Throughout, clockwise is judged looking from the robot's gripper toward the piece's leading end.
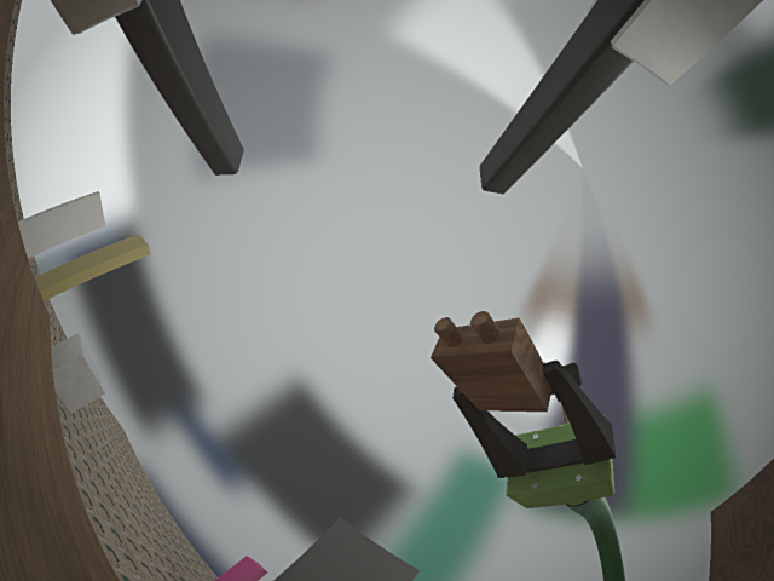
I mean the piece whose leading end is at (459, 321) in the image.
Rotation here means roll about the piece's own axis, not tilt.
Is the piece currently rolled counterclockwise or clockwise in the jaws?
Counterclockwise
